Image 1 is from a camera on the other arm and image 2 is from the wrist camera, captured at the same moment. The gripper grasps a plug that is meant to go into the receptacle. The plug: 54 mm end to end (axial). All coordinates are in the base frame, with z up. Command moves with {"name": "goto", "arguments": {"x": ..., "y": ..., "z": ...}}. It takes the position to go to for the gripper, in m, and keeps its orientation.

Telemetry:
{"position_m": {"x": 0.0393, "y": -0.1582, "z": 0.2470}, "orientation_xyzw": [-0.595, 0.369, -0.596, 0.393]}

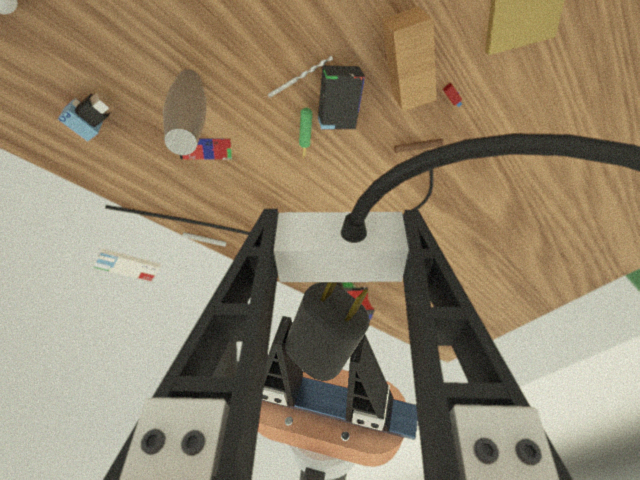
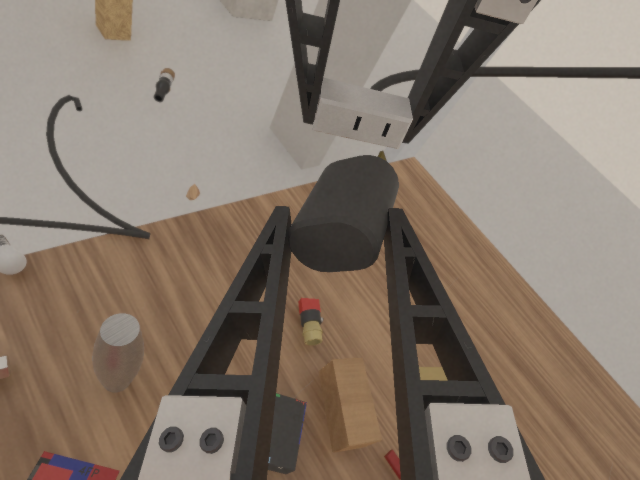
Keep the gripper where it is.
{"name": "goto", "arguments": {"x": 0.0393, "y": -0.1582, "z": 0.2470}}
